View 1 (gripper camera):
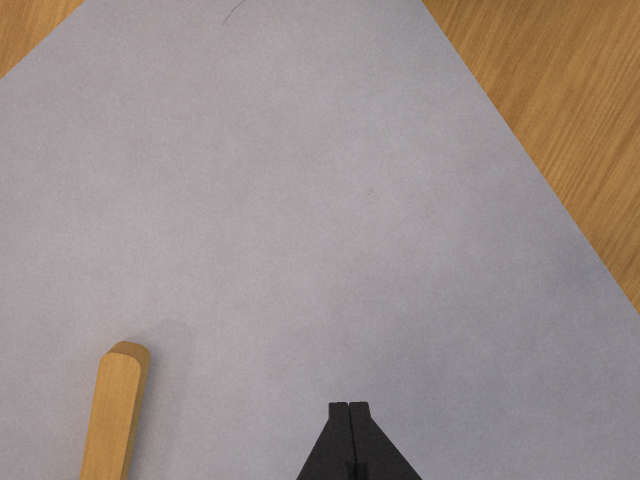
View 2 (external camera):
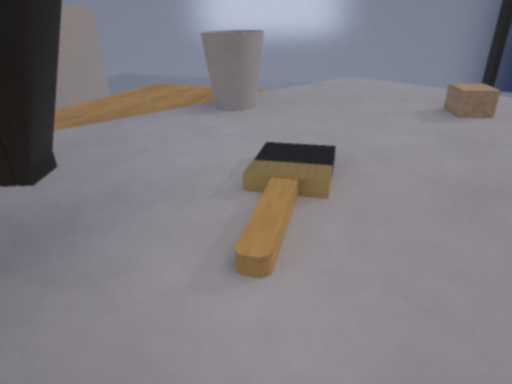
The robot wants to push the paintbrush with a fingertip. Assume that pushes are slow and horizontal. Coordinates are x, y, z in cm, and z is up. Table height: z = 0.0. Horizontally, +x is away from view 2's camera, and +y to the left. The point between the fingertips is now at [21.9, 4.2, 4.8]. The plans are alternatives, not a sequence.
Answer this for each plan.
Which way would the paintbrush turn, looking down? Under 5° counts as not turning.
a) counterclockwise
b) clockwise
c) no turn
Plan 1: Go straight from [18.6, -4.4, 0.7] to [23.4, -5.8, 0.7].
c
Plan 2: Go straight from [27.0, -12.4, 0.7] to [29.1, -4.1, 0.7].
b
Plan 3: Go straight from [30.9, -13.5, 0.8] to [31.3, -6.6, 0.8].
a
